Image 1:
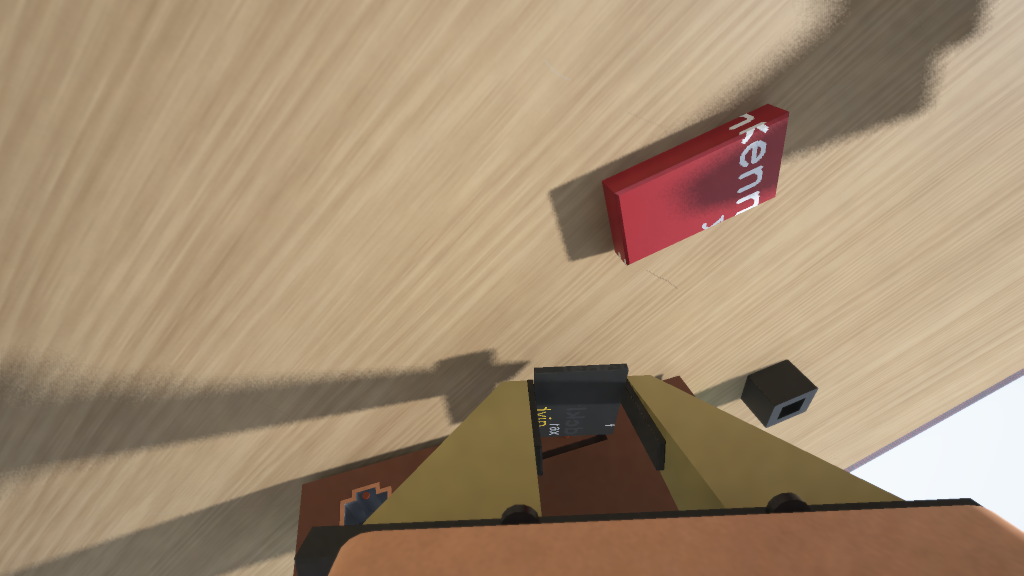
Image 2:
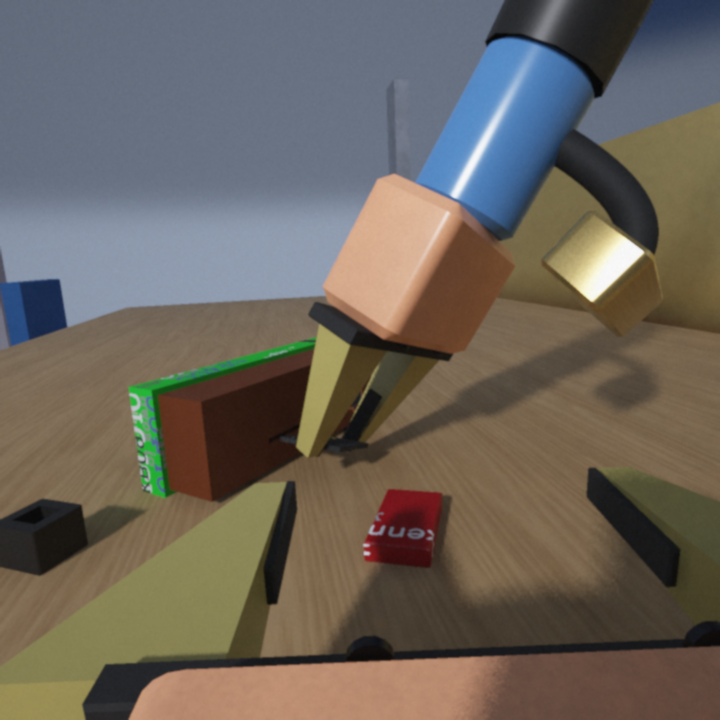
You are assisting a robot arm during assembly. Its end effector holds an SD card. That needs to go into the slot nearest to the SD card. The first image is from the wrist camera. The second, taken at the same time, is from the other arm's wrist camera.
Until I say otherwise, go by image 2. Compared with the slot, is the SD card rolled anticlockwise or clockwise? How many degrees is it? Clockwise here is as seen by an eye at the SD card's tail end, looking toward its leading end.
Clockwise, 15°
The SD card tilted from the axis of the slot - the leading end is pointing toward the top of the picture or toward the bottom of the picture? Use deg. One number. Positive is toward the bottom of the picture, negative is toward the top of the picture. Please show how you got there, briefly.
Leading end at (296, 437)
30 mm back along its center line: (350, 446)
If it were straight, that would be at (350, 446)
The difference has a component of 0.0 px toward the bottom of the picture
At about 2.32 px/mm, that's 0.0 / 2.32 = 0.0 mm
Its tail end leans asin(0.0 / 30) = 0° that way
=> 0
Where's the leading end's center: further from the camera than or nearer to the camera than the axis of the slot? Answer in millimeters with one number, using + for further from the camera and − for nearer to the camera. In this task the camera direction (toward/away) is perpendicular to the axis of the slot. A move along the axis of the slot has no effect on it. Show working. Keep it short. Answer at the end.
Image 2: leading end at (296, 437), slot at (286, 433)
Image 1: leading end at (573, 432), slot at (571, 446)
Let g be the gap along the axis, d the offset away from image 2's camera, and s the offset downward in image 2
s ≈ 0.9 mm
In image 2 it looks 5.2 mm out along the axis: 0.79 g + 0.62 d = 5.2
In image 1 it looks 0.1 mm across the axis (right is positive): -1.0 d - 0.08 s = 0.1
Solving: g = 6.7 mm, d = -0.2 mm
=> -0.2
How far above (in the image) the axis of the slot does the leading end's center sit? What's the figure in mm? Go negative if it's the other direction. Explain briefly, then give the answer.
Leading end at (296, 437), slot at (286, 433)
Gap along the axis ≈ 6.8 mm
Pushed straight in, it lands at (285, 434)
Its miss has a component of 2.0 px toward the bottom of the picture
Scale that way ≈ 2.13 px/mm
Offset = 2.0 / 2.13 = 0.9 mm
=> -0.9
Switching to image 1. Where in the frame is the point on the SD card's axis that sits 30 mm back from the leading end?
(580, 373)
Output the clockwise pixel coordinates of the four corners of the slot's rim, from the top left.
(533, 454), (604, 432), (607, 439), (536, 461)
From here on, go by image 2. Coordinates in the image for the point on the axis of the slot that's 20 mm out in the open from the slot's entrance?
(320, 439)
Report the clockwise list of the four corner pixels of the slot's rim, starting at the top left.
(268, 438), (301, 422), (301, 427), (269, 444)
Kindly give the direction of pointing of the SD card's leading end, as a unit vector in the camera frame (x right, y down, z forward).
[-0.85, -0.07, 0.52]
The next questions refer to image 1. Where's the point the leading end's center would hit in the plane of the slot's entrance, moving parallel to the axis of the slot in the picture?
(571, 443)
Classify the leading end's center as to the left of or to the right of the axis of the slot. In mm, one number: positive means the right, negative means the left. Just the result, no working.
+0.1
